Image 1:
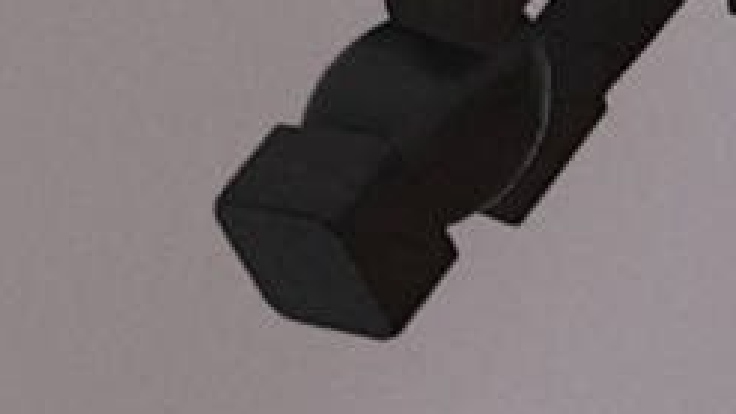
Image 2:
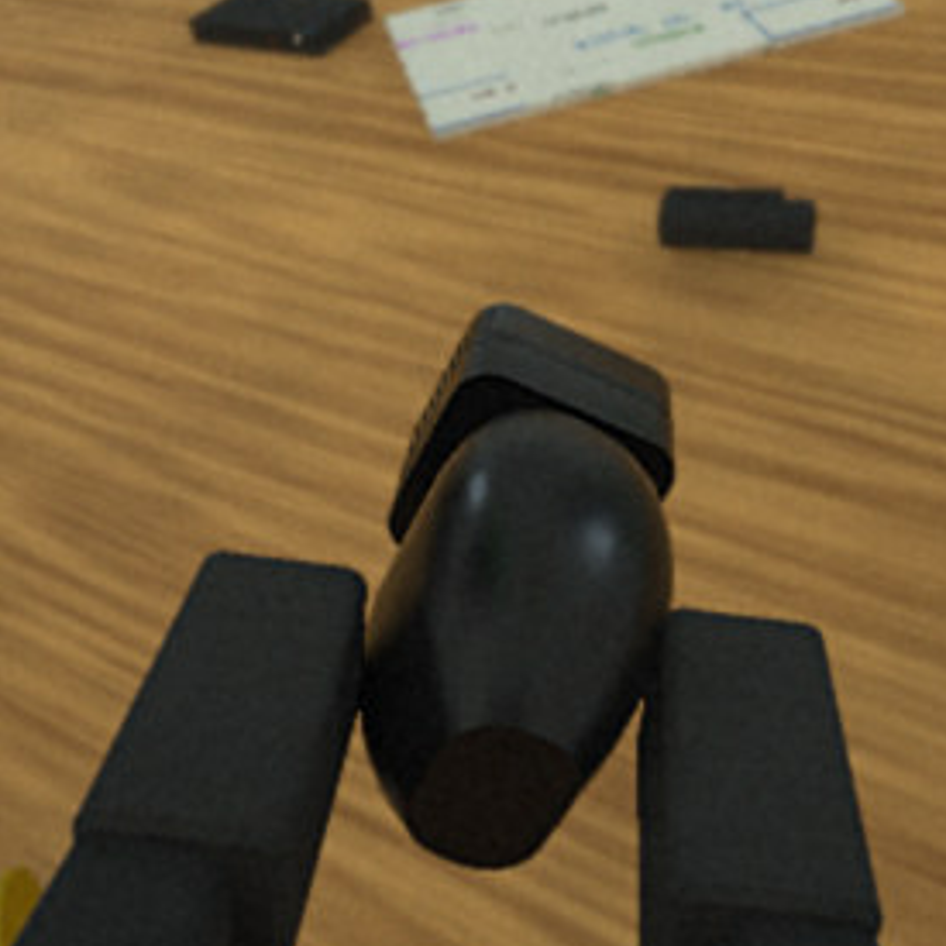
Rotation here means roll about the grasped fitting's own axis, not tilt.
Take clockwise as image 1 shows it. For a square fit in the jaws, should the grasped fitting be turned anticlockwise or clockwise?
Clockwise
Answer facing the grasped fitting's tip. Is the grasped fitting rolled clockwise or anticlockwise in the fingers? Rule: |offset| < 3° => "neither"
Anticlockwise
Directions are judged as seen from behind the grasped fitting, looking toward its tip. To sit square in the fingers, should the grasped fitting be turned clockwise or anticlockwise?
Anticlockwise
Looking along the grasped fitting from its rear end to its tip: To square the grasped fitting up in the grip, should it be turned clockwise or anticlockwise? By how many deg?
20° anticlockwise
